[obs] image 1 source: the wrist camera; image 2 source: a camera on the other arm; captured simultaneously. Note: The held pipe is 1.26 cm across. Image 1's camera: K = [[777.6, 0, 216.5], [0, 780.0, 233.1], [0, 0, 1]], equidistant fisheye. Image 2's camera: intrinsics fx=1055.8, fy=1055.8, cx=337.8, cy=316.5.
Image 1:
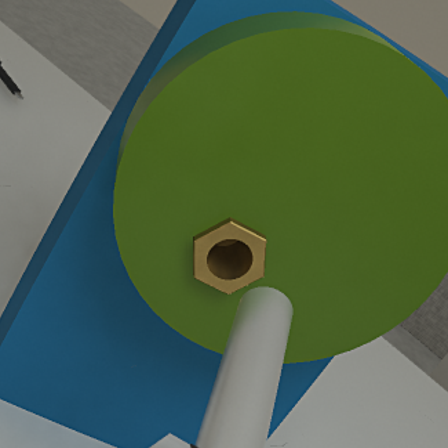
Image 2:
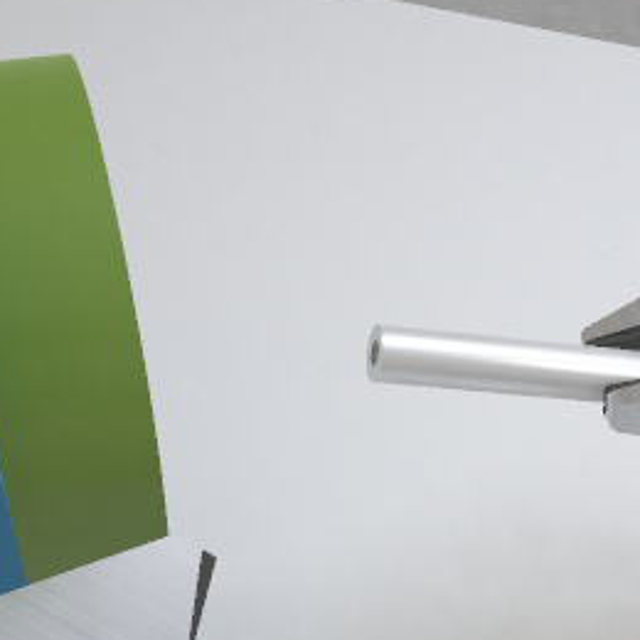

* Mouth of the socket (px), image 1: (229, 259)
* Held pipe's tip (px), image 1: (265, 309)
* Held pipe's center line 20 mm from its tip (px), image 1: (251, 364)
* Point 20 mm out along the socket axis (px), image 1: (236, 295)
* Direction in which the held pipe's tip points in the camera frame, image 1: [0.20, -0.49, 0.85]
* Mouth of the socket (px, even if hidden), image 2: (147, 429)
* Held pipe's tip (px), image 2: (374, 353)
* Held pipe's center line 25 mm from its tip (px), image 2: (483, 363)
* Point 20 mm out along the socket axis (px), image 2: (238, 410)
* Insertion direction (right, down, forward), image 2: [-0.95, 0.18, -0.27]
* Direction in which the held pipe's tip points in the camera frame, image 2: [-0.97, -0.10, -0.24]
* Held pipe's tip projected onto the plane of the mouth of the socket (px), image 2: (146, 398)
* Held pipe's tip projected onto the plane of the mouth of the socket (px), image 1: (242, 217)
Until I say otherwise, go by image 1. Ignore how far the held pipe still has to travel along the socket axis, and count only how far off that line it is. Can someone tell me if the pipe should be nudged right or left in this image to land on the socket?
It should be nudged left.
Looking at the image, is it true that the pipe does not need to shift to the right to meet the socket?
Yes
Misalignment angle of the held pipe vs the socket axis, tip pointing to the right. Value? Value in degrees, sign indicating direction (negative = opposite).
16
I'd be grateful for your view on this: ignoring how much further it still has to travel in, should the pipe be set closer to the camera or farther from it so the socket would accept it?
farther
